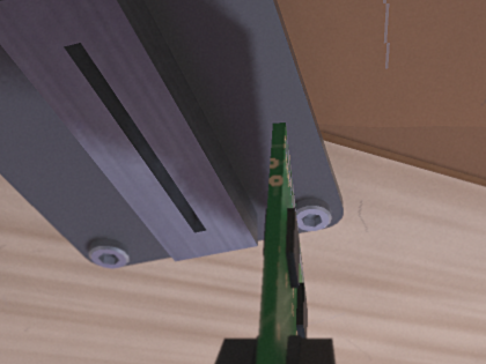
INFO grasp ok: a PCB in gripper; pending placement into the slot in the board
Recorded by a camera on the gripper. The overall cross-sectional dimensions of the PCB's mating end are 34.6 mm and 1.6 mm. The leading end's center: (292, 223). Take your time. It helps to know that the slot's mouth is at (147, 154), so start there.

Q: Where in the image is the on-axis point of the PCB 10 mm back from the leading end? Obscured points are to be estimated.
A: (290, 275)
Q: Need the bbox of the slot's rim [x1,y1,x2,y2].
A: [63, 42, 206, 232]
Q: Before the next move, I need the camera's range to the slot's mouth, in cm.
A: 9.6 cm
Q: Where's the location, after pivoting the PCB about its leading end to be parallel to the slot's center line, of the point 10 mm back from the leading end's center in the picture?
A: (294, 280)
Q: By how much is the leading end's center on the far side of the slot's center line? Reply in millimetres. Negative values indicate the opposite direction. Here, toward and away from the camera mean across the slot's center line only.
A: 4.9
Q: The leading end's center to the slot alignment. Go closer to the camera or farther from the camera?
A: Closer
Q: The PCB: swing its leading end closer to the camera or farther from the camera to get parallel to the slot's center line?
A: Closer
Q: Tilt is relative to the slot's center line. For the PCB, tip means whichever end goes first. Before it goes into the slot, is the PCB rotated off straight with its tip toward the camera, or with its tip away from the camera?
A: It's rotated with its tip away from the camera.
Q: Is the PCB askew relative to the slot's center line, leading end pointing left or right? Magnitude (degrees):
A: 4 degrees right
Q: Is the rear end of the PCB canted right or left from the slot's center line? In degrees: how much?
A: 4 degrees left
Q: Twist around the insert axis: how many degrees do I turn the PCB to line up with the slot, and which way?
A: 11°, counterclockwise
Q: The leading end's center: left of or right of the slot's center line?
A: Right
